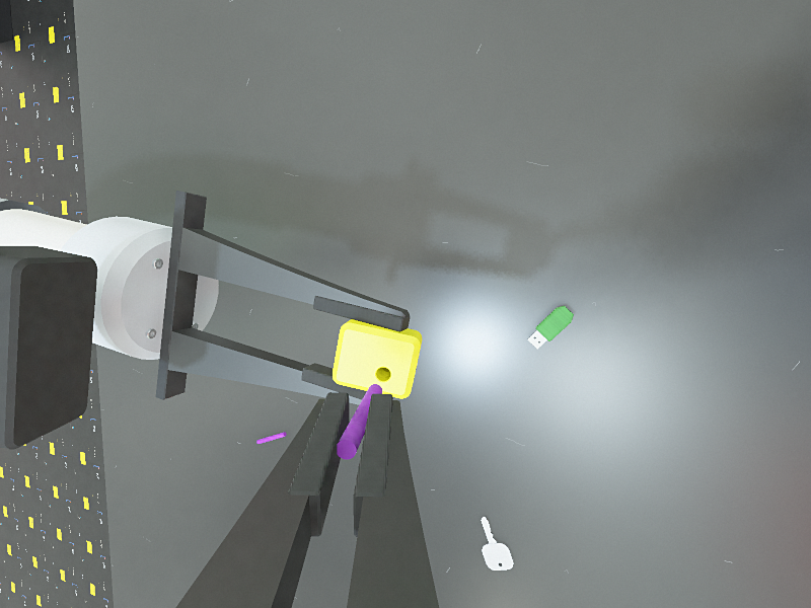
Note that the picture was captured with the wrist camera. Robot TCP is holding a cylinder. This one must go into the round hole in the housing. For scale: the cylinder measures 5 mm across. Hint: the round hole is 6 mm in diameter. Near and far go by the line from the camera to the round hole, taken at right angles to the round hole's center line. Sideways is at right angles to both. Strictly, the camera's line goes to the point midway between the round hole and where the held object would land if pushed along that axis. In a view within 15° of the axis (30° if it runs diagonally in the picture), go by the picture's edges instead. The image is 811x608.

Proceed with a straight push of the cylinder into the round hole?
Not yet. Shift the cylinder 2 mm further from the camera. Then slide it straight in.
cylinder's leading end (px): (375, 391)
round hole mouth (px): (383, 374)
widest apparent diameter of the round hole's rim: 15 px
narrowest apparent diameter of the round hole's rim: 14 px
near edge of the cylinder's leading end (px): (378, 384)
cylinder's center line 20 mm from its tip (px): (364, 413)
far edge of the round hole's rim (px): (380, 380)
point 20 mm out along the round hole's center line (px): (374, 391)
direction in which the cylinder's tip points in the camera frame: [0.10, -0.15, 0.98]
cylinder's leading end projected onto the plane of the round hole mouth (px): (386, 369)
